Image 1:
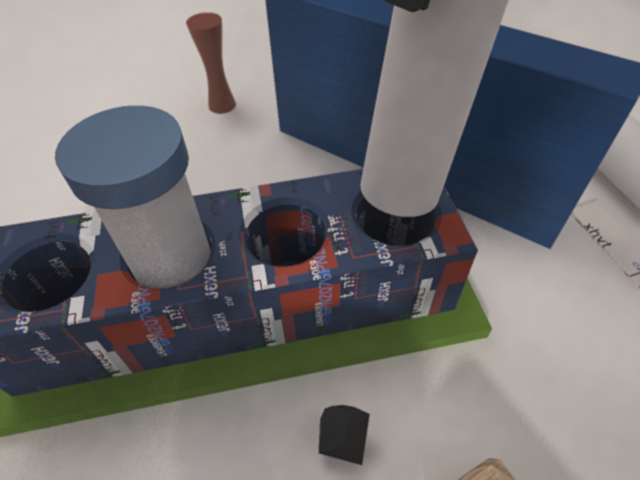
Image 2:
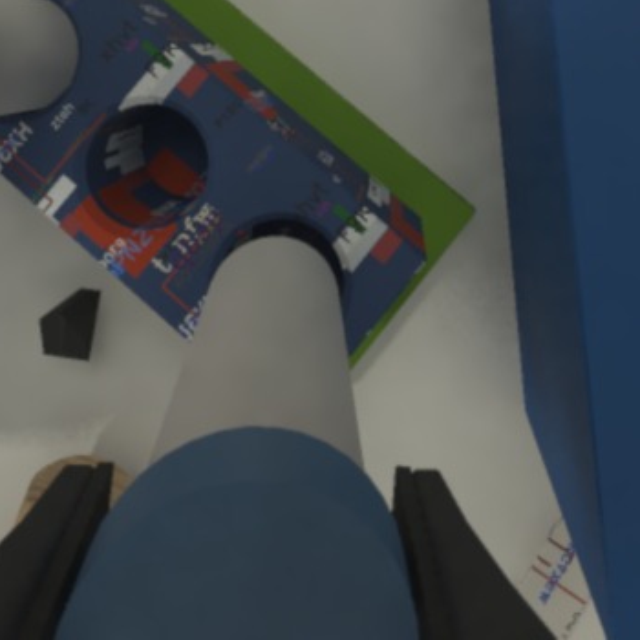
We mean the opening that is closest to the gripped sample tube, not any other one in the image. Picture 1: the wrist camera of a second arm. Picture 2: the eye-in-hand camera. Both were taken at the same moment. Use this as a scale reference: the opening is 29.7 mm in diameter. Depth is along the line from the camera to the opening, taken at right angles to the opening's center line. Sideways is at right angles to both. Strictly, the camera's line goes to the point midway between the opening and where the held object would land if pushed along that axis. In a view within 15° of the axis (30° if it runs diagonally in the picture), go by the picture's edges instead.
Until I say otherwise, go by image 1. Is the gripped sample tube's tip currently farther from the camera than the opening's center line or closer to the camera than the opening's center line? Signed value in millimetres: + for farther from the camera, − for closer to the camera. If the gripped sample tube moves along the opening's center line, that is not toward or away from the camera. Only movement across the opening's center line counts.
0.3
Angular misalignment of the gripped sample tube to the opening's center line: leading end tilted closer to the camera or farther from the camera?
closer
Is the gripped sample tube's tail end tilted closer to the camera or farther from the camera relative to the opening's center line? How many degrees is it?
6° farther
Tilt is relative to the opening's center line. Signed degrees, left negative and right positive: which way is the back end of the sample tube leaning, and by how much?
+5°
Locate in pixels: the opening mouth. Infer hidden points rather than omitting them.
x=396, y=211
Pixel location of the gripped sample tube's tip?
x=399, y=191
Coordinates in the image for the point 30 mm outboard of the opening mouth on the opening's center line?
x=405, y=149
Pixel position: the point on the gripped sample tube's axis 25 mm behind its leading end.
x=415, y=132
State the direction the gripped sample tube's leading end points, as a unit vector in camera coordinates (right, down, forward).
[-0.08, 0.69, 0.71]
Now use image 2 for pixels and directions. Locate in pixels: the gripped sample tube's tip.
x=273, y=301
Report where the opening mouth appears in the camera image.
x=280, y=286
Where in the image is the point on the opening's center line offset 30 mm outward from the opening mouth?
x=253, y=341
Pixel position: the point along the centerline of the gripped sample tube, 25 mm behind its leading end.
x=268, y=355
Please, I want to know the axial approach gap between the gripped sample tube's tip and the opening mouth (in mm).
10.1
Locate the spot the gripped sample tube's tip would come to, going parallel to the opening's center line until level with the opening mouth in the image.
x=281, y=285
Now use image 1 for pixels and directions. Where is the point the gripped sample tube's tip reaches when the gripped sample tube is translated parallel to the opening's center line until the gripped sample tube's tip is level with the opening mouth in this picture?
x=396, y=210
